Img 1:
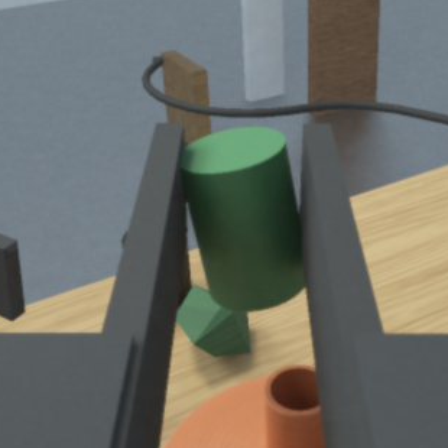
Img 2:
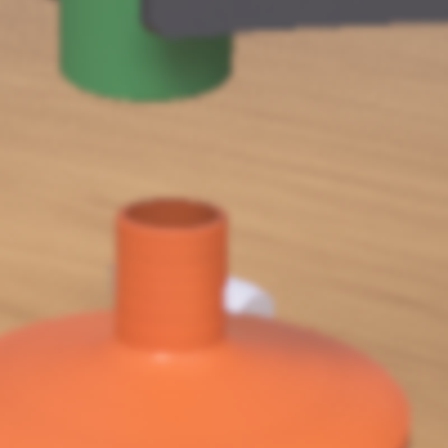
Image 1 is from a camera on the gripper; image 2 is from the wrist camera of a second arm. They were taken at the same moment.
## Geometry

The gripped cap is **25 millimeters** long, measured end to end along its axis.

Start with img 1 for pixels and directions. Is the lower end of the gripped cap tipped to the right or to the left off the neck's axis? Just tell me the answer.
Right

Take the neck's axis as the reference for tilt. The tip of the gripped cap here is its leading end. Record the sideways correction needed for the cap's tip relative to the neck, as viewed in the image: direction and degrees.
Left, 9°

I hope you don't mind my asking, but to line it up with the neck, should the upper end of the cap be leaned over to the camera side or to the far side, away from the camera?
Camera side

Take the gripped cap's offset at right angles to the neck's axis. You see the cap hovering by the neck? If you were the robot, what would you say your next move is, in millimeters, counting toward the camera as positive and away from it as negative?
+6.3 mm

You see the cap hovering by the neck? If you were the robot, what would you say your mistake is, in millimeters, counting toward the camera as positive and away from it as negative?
-6.3 mm

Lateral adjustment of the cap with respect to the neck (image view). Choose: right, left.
Right

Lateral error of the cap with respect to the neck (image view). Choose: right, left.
Left
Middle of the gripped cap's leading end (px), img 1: (259, 281)
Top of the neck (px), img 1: (299, 388)
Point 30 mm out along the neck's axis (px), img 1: (297, 241)
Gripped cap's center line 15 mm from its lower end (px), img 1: (242, 204)
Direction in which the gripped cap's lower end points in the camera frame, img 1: [0.19, 0.91, 0.37]
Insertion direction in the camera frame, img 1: [0.04, 0.90, 0.43]
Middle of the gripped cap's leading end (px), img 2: (145, 69)
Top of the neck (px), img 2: (172, 213)
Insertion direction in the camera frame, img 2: [-0.04, 0.86, 0.50]
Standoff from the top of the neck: 17.9 mm
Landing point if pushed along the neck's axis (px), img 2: (142, 238)
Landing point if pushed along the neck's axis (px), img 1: (262, 363)
